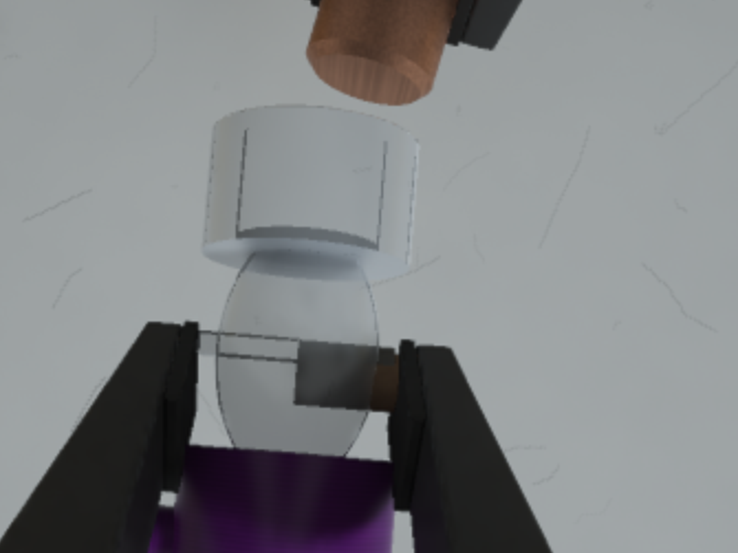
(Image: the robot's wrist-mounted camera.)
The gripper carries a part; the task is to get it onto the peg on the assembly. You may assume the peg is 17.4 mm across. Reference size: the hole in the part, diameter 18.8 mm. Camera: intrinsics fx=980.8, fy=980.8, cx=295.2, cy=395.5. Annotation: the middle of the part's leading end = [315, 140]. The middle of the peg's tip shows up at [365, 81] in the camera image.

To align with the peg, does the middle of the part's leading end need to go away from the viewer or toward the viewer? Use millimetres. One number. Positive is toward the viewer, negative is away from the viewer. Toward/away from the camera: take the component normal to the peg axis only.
0.0

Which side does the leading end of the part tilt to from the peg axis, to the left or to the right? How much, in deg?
left, 12 degrees

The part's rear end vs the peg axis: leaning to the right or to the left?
right

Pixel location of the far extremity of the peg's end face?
[359, 99]

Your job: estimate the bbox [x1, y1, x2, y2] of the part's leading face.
[212, 104, 419, 170]

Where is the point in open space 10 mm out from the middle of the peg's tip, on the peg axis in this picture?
[344, 152]

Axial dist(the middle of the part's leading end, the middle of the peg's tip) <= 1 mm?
no

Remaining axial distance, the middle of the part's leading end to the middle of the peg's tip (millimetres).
9.6 mm

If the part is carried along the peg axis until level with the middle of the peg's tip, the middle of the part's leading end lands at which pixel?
[336, 71]

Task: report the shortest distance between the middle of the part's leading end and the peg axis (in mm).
4.1 mm
